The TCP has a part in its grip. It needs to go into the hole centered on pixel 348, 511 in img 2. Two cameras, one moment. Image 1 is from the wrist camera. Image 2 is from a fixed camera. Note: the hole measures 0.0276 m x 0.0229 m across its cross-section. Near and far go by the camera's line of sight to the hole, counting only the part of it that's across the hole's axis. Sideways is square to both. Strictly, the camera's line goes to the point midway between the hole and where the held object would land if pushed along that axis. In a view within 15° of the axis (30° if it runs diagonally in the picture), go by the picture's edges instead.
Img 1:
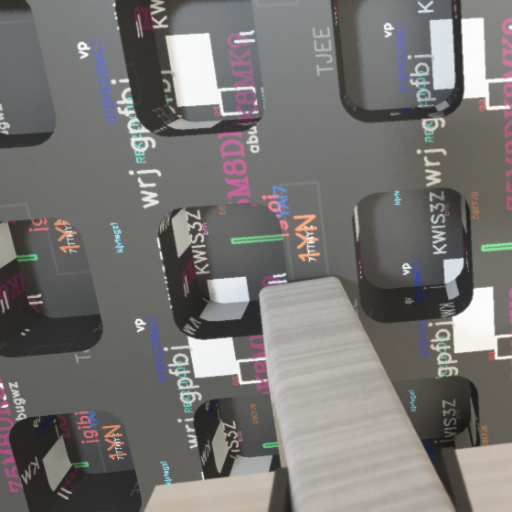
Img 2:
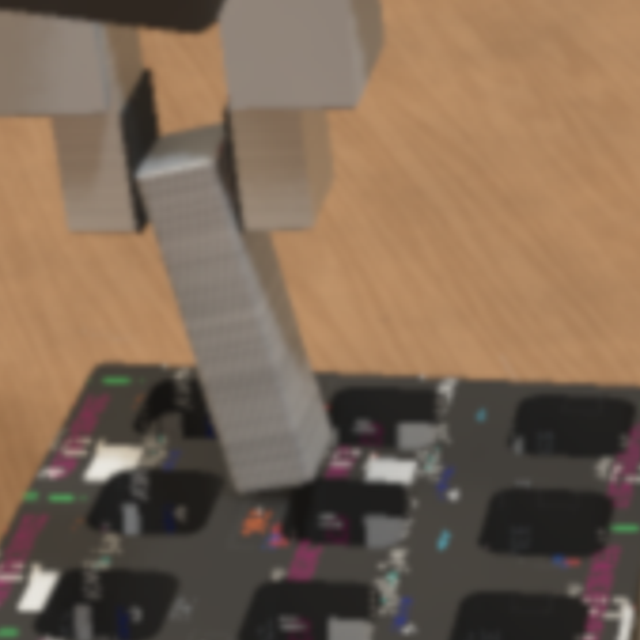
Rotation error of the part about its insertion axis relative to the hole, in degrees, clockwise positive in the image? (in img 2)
+2
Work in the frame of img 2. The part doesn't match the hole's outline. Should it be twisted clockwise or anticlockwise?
anticlockwise
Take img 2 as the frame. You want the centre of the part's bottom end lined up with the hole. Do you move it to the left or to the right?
Right
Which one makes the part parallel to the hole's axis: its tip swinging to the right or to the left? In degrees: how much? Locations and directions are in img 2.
15° left
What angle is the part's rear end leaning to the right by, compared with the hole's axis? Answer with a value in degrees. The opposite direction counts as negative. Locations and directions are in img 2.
-15
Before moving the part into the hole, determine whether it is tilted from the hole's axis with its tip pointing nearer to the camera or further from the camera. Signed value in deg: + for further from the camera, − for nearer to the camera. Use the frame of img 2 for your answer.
-2
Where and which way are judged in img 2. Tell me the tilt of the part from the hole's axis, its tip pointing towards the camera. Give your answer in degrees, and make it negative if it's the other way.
+2
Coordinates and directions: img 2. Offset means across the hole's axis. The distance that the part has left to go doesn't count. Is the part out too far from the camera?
Yes
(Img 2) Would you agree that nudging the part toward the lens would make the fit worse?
No
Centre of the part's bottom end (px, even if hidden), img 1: [303, 328]
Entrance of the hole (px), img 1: [226, 273]
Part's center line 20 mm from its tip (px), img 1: [319, 381]
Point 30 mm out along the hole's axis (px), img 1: [175, 355]
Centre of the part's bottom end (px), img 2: [285, 465]
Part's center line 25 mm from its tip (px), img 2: [247, 345]
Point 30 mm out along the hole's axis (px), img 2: [346, 362]
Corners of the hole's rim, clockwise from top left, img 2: [300, 475], [421, 481], [399, 549], [273, 542]
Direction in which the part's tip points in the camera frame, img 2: [0.31, 0.84, 0.44]
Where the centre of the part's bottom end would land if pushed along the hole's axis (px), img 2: [285, 480]
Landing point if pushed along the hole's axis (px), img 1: [305, 320]
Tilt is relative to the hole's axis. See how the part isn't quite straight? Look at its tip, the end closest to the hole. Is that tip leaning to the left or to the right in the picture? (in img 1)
Left
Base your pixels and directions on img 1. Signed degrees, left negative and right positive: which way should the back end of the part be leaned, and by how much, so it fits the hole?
-13°
